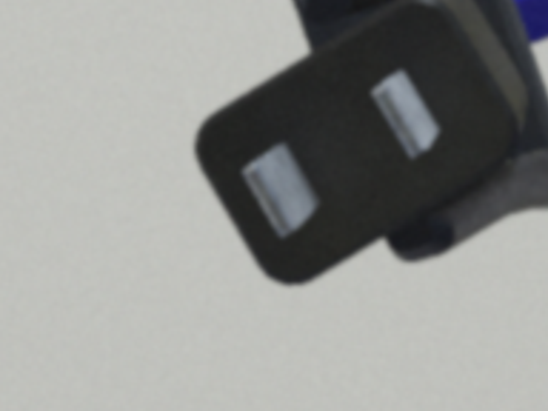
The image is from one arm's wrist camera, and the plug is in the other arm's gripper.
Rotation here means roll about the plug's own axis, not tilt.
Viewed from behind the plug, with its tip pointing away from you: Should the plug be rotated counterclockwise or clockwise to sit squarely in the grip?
counterclockwise

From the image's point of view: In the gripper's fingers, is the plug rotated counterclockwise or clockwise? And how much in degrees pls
counterclockwise, 12.0 degrees
